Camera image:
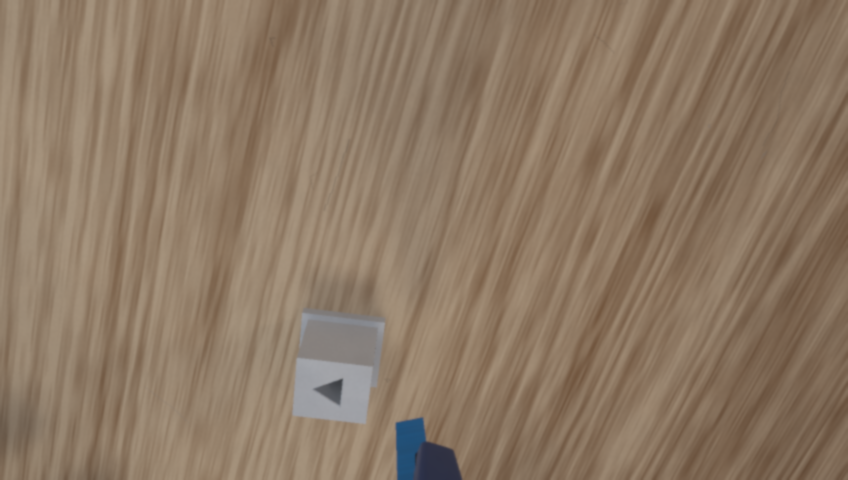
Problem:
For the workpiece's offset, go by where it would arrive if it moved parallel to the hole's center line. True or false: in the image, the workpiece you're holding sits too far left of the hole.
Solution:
False

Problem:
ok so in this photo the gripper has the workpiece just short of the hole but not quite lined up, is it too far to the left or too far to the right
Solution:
too far to the right

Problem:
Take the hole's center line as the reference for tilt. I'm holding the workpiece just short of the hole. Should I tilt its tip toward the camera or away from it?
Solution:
Toward the camera.

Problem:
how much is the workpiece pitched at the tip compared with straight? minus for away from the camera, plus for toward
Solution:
-18°

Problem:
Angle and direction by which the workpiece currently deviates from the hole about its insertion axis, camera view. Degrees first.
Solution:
12° clockwise
